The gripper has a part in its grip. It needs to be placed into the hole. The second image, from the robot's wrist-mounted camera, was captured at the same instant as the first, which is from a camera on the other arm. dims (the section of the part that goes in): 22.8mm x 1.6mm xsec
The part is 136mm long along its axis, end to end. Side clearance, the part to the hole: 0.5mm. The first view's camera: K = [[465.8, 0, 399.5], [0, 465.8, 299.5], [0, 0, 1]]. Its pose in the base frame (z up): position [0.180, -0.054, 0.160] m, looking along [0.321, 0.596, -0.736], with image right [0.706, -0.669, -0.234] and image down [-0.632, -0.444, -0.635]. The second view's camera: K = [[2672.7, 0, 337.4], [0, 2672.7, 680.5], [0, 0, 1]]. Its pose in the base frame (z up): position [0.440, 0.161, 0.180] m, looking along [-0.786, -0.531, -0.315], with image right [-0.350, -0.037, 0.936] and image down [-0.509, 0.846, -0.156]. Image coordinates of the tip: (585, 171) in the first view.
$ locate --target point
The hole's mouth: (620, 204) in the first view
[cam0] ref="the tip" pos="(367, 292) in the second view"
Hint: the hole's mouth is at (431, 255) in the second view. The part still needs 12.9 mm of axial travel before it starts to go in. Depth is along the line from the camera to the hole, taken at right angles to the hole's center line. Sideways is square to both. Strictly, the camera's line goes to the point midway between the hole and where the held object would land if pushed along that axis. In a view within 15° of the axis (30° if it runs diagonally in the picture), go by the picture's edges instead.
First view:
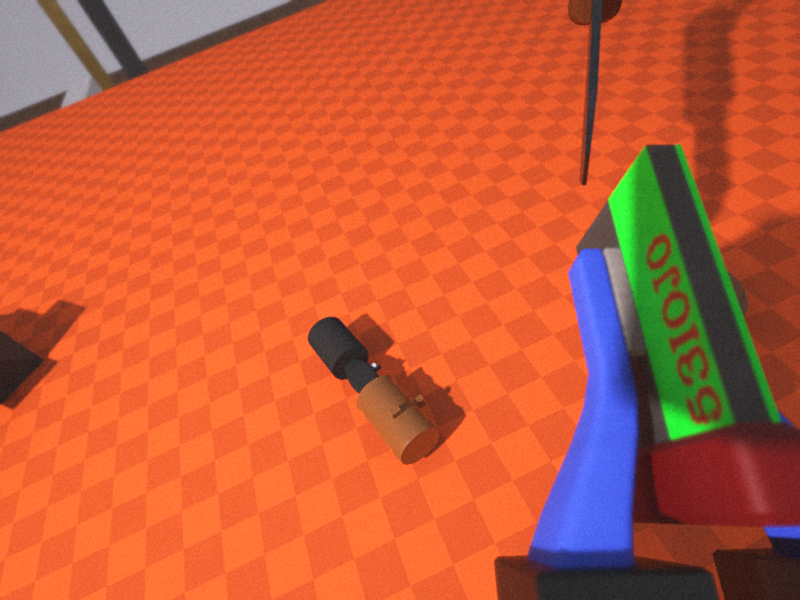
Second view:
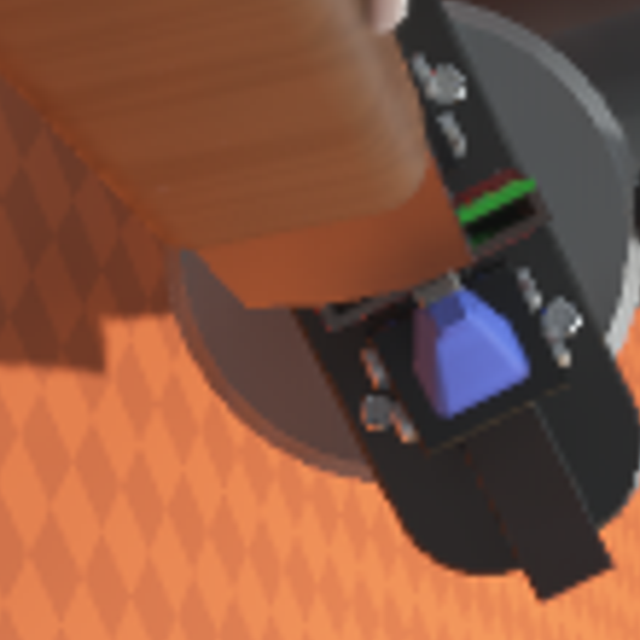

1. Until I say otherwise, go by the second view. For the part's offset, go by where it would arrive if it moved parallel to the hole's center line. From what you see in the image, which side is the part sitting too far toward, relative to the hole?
The left
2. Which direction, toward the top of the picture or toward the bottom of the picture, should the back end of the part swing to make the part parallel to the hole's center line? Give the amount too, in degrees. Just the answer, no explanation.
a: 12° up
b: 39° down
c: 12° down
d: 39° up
c
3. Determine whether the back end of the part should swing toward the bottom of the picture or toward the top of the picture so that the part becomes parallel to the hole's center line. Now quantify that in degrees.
12° down
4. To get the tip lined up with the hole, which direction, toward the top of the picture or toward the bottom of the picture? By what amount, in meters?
0.0035 m up
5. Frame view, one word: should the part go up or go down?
up
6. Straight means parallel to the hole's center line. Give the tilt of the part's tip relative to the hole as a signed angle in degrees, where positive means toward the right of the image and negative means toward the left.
+7°
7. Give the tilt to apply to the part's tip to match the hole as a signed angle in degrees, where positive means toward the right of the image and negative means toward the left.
-7°
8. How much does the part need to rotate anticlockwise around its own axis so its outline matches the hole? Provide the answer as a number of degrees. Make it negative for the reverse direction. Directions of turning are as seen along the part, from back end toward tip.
+16
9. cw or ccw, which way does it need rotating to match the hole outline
ccw
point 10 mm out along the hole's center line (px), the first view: (606, 155)
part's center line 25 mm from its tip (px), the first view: (591, 79)
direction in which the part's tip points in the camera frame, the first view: [-0.21, 0.88, -0.42]
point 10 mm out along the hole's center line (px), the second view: (433, 256)
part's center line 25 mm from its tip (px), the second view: (336, 243)
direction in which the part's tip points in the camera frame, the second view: [0.13, 0.04, 0.99]
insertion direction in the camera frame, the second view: [0.01, -0.17, 0.98]
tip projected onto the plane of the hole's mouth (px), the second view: (367, 289)
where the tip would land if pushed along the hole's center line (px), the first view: (600, 230)
